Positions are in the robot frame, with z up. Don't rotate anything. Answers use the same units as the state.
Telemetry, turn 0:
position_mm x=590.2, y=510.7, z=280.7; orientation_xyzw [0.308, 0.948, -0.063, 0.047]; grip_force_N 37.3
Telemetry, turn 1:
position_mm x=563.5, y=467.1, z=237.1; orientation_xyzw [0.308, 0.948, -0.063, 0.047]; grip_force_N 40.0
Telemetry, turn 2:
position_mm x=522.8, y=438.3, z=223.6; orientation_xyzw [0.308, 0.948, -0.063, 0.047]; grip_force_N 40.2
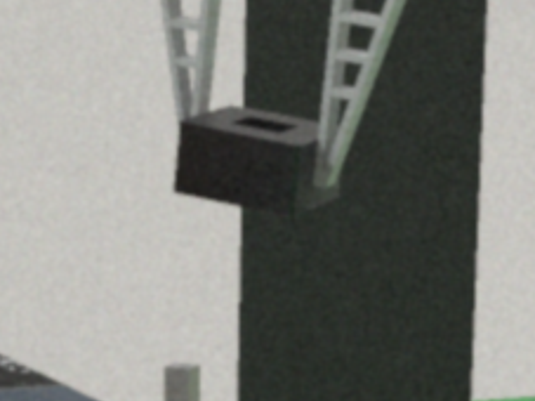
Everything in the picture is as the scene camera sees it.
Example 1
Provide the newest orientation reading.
[0.308, 0.948, -0.063, 0.047]
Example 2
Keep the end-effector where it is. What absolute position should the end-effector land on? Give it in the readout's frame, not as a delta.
x=522.8, y=438.3, z=223.6
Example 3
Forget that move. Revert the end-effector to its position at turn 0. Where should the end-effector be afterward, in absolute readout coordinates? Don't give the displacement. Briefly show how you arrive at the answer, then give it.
Now at x=522.8, y=438.3, z=223.6
Move by x=67.4, y=72.4, z=57.1
x: 522.8 + 67.4 = 590.2
y: 438.3 + 72.4 = 510.7
z: 223.6 + 57.1 = 280.7
Answer: x=590.2, y=510.7, z=280.7
